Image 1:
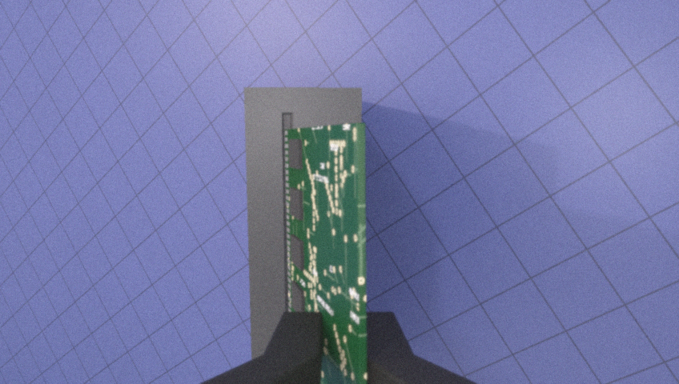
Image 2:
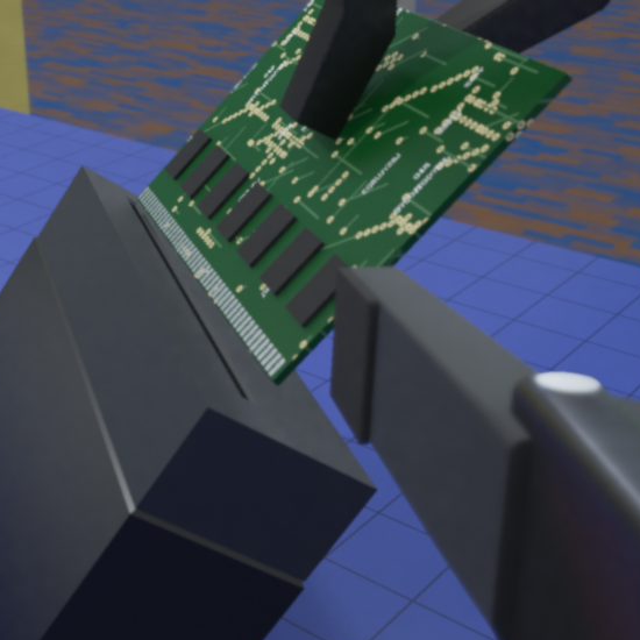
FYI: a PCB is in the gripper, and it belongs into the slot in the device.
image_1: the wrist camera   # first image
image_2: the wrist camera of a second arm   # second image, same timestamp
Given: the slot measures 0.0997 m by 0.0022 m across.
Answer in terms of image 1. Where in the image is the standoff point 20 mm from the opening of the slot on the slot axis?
(292, 289)
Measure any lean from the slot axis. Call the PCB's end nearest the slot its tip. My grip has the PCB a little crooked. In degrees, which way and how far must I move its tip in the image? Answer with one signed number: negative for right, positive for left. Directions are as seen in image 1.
-10.4°
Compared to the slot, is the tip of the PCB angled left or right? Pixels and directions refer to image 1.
Left.
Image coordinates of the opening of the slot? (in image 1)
(290, 269)
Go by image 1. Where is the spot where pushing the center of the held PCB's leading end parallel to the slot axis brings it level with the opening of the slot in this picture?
(290, 282)
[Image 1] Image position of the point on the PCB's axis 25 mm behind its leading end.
(309, 309)
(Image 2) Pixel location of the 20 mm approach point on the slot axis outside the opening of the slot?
(233, 203)
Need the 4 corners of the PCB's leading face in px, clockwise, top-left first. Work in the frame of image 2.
(139, 201), (143, 205), (273, 379), (266, 374)
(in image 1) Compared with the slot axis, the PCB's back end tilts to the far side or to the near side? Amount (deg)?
1.3° to the near side
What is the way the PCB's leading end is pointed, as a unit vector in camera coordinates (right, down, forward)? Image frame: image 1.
[-0.30, -0.10, 0.95]
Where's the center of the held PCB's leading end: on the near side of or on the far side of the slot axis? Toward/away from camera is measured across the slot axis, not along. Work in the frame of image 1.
Far side
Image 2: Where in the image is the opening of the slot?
(180, 282)
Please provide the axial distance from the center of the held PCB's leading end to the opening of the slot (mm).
4
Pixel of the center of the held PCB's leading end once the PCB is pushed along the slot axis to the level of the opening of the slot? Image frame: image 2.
(184, 290)
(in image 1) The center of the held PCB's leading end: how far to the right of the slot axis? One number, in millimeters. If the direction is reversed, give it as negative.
0
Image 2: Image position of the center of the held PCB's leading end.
(194, 275)
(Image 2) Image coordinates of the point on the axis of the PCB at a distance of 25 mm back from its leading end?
(278, 184)
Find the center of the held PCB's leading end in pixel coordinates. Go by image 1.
(290, 285)
